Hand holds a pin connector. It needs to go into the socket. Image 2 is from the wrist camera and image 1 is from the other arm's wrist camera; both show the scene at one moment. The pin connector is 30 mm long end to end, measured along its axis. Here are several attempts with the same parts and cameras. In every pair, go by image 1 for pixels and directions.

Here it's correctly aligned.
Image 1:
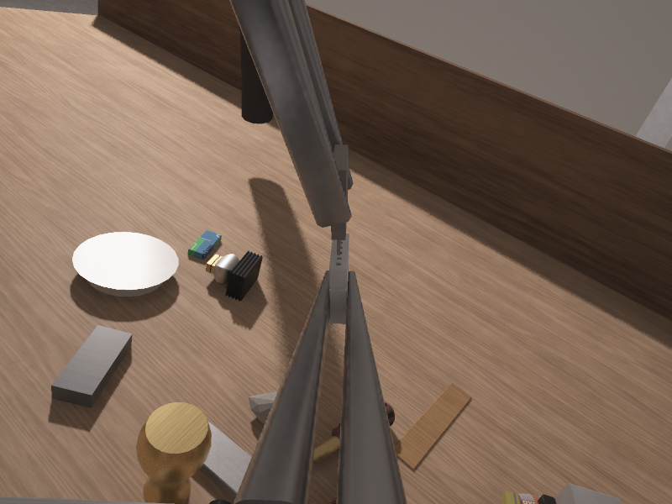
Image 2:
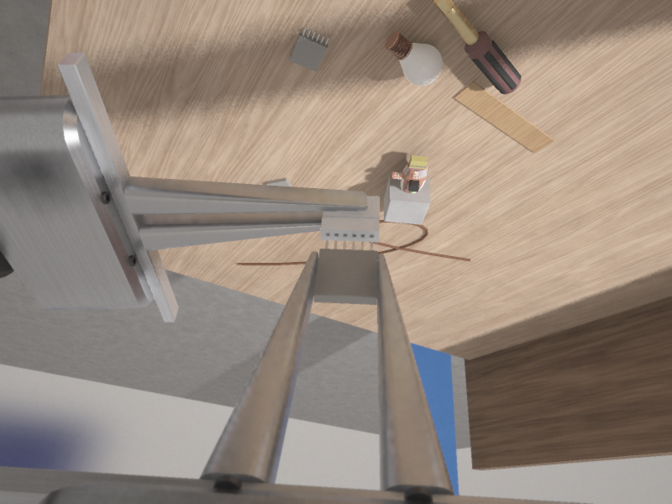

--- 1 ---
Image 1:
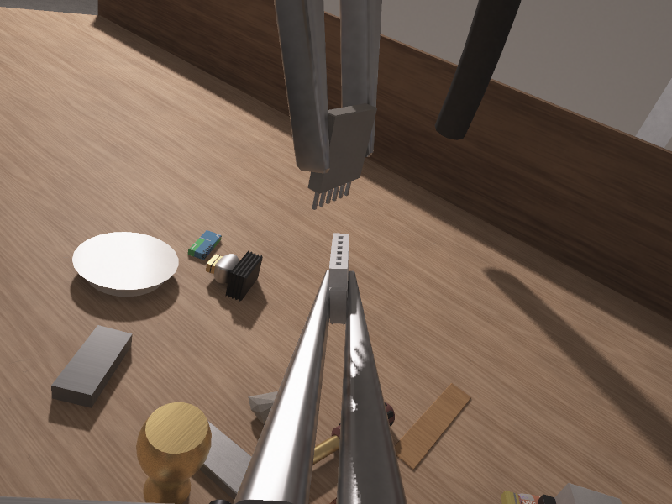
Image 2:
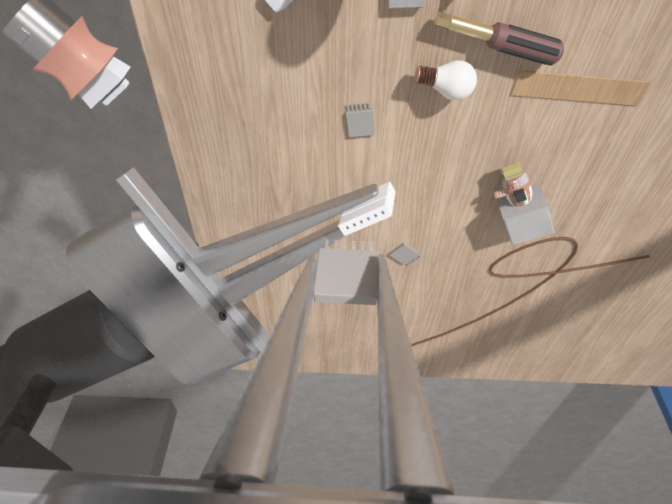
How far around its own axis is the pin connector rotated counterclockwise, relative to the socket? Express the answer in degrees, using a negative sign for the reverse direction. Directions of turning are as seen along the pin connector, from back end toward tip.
-33
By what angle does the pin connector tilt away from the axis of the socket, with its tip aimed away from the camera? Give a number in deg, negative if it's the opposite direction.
1
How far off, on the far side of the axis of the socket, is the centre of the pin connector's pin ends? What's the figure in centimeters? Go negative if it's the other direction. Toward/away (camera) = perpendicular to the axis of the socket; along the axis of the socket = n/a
-0.23
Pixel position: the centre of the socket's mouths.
(339, 249)
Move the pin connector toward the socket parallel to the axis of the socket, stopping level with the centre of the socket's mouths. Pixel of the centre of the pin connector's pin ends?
(331, 253)
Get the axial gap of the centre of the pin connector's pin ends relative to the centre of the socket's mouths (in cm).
1.94 cm

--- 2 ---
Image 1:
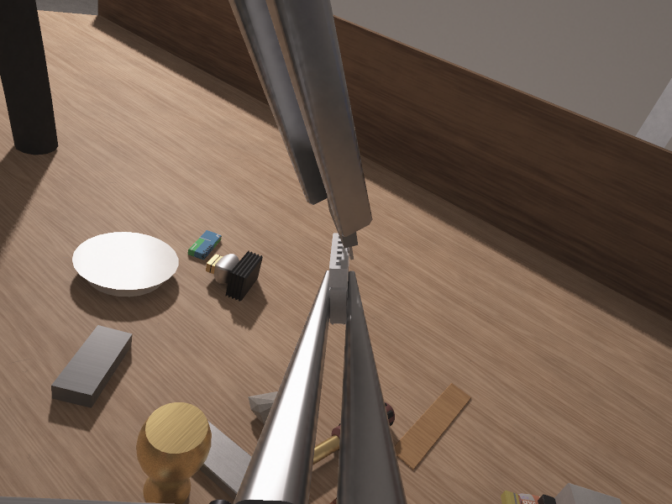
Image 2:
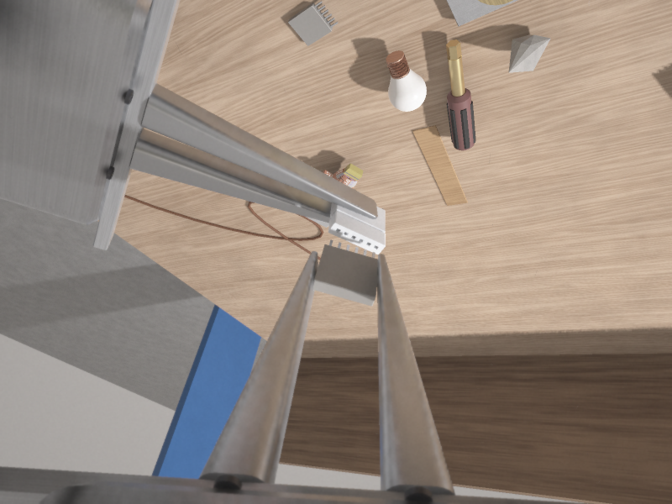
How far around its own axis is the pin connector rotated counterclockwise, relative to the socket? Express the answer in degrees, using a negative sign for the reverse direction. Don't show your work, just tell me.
15
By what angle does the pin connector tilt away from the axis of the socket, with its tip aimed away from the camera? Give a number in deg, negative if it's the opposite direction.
8
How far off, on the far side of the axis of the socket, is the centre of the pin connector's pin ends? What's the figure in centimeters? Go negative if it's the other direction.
-0.08
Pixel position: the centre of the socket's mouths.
(339, 249)
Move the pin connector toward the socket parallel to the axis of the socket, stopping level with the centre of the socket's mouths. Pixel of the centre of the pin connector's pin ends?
(345, 251)
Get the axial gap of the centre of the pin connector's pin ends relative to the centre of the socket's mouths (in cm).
0.33 cm

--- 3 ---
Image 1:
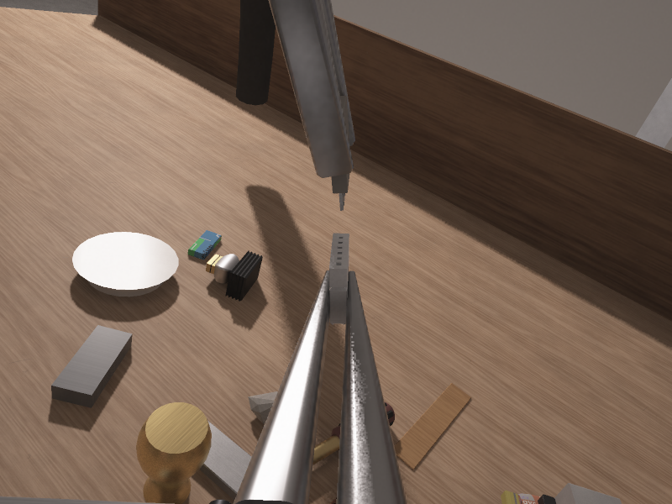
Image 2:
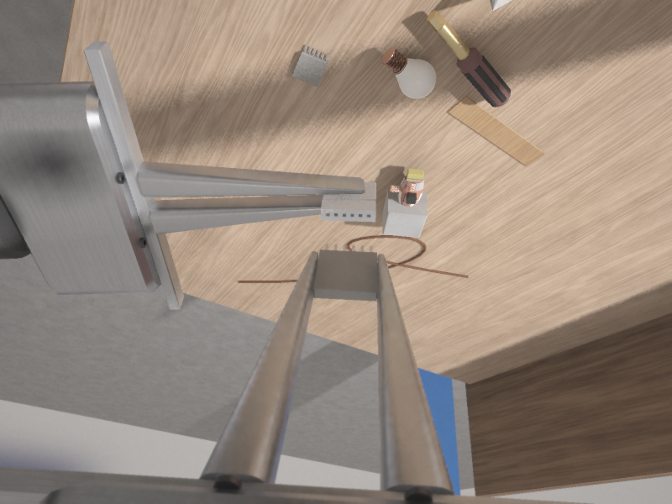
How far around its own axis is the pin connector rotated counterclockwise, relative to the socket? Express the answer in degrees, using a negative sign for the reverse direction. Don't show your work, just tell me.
-1
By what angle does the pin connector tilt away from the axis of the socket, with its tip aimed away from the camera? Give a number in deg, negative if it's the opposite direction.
0
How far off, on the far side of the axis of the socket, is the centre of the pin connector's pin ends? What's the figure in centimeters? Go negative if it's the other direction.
0.12
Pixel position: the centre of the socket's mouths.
(339, 249)
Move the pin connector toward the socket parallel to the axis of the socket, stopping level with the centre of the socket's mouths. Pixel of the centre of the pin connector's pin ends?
(343, 248)
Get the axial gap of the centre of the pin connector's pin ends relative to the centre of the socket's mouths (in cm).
1.90 cm

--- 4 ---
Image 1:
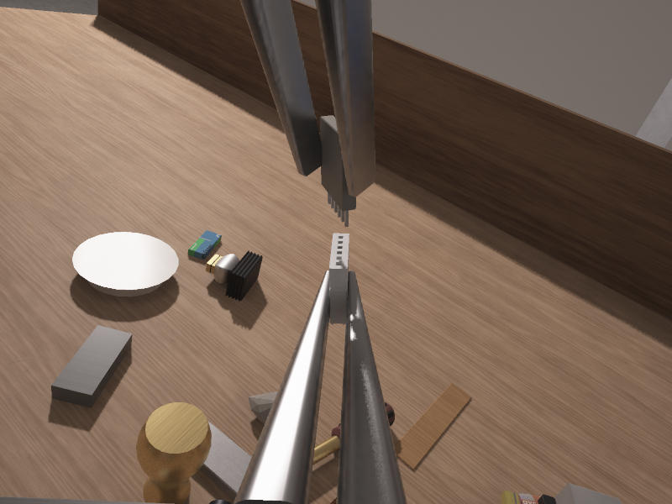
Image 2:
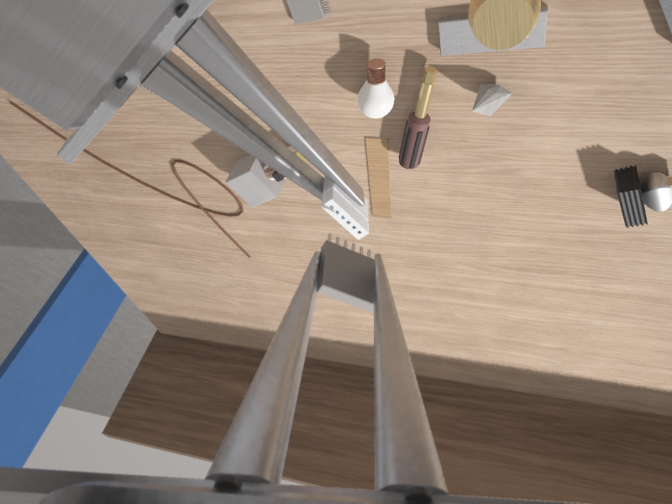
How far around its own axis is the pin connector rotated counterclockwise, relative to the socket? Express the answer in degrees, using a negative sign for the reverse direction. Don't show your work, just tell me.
21
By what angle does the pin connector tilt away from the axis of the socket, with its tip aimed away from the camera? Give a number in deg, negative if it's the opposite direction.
0
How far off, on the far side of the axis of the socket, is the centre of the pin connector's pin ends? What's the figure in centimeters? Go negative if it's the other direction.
0.21
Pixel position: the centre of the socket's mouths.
(339, 249)
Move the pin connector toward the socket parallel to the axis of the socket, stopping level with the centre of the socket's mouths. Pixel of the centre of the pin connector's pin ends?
(337, 246)
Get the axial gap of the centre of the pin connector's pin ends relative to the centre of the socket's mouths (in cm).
1.26 cm
